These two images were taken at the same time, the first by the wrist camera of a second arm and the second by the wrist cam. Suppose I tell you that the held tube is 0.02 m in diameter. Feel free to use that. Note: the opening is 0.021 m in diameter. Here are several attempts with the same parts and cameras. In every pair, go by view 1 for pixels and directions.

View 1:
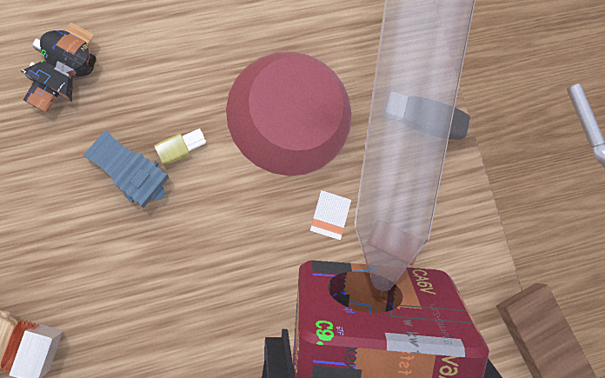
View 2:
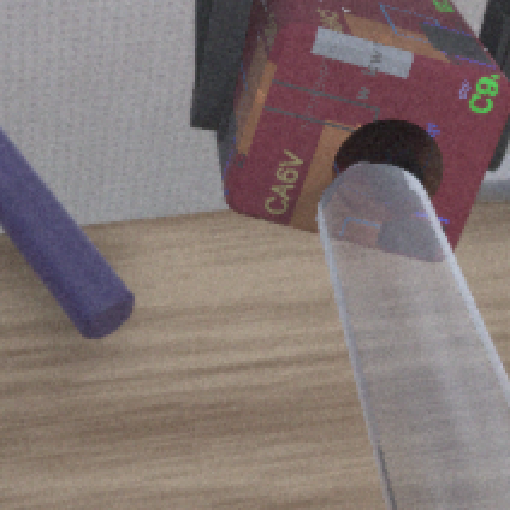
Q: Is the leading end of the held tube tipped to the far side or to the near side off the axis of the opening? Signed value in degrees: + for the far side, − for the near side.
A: 1
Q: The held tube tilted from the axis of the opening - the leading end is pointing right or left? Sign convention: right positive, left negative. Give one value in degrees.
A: -2
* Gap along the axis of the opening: 0.8 mm

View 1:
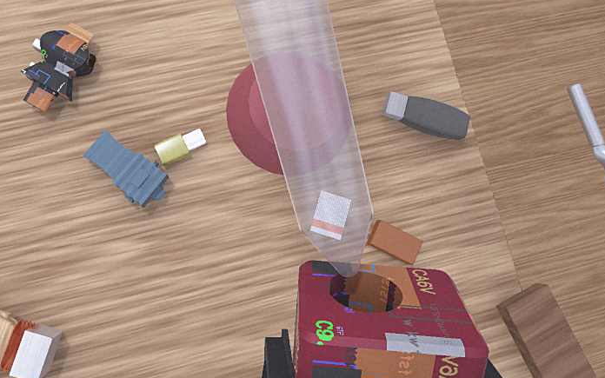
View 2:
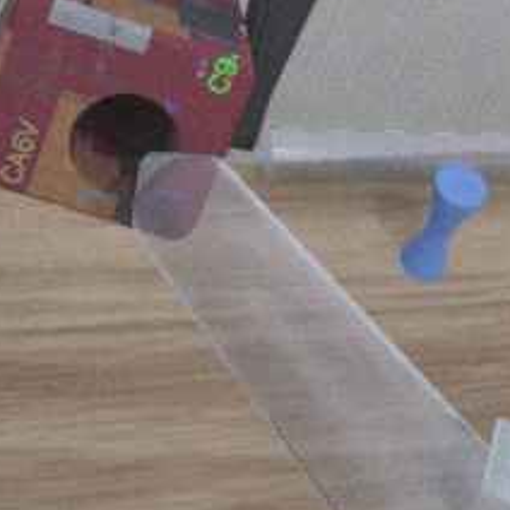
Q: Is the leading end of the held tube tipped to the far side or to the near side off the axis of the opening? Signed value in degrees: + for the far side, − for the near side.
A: 10
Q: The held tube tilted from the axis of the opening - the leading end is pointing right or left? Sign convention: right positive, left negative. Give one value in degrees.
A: 16
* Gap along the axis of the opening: 6.2 mm

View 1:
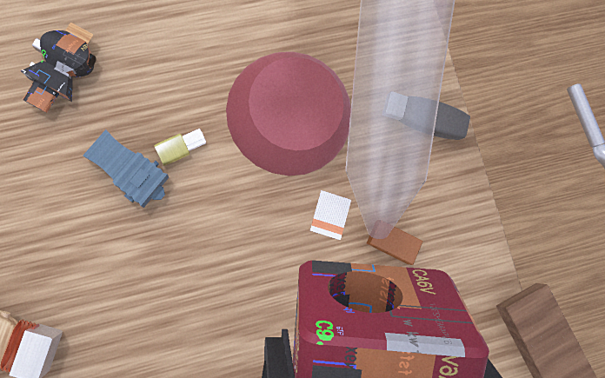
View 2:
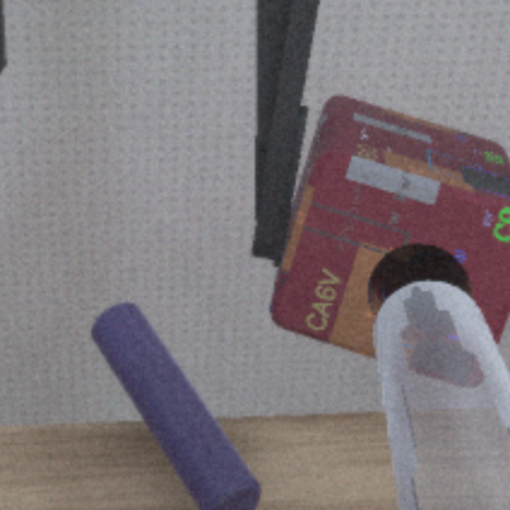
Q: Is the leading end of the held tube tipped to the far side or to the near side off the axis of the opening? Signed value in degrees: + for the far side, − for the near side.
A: 5
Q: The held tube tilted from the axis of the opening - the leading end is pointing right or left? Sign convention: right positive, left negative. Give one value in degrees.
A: 0
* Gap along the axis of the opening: 19.5 mm

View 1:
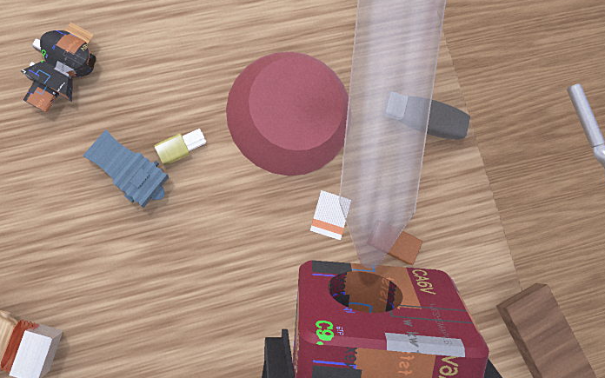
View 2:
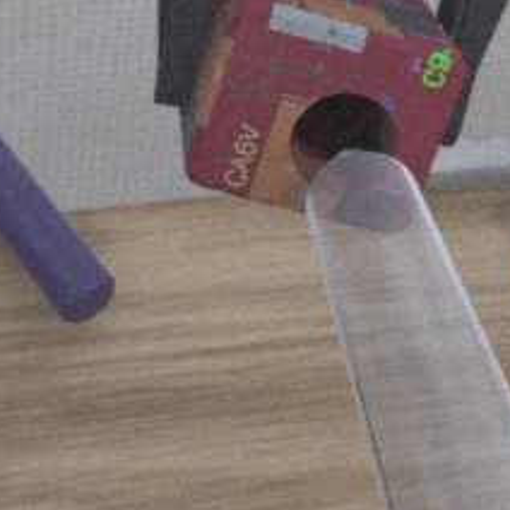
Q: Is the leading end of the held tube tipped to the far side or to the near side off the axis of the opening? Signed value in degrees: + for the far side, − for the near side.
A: 0
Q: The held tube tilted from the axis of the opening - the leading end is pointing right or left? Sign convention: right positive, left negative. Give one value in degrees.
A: 0
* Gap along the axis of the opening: 8.6 mm

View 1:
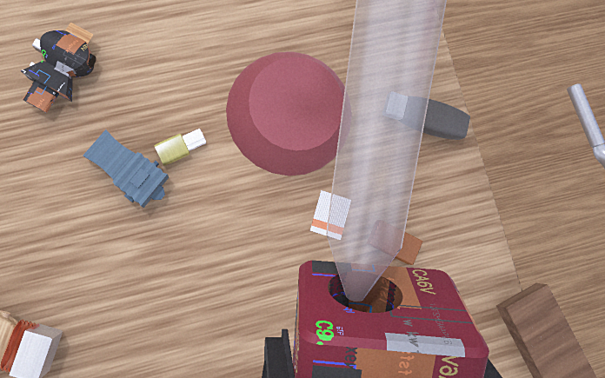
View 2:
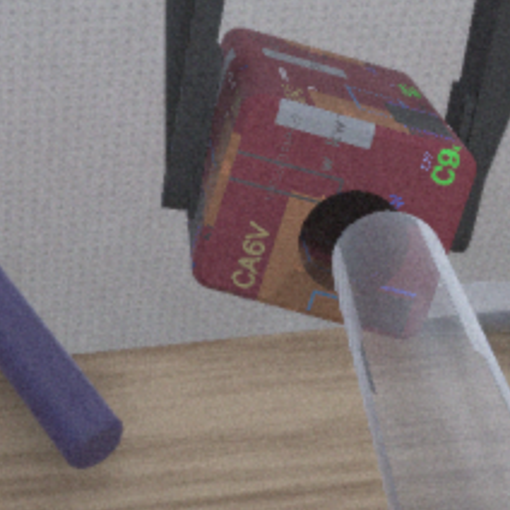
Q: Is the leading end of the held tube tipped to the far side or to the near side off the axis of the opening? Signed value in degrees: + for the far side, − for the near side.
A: -1
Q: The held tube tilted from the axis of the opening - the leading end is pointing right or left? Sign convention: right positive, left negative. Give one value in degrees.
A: -2
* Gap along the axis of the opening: 0.3 mm

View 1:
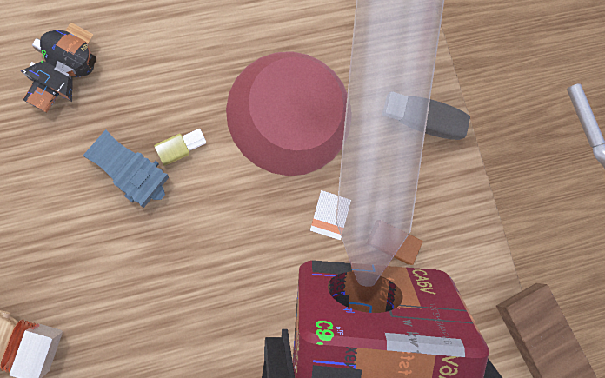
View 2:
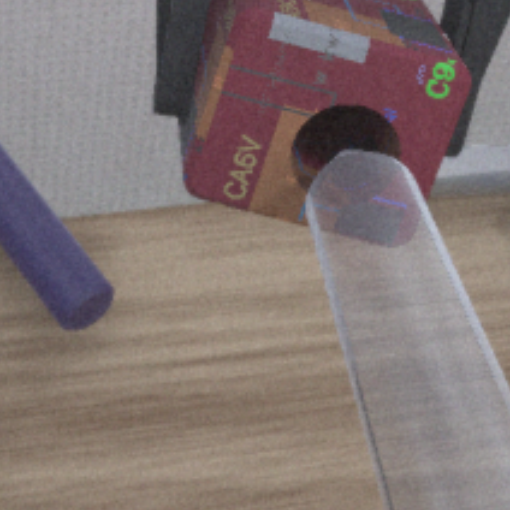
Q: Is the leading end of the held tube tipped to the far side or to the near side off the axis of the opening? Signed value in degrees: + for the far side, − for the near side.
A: 0
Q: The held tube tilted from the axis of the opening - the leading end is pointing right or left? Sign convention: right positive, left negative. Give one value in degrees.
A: 0
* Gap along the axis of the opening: 3.0 mm
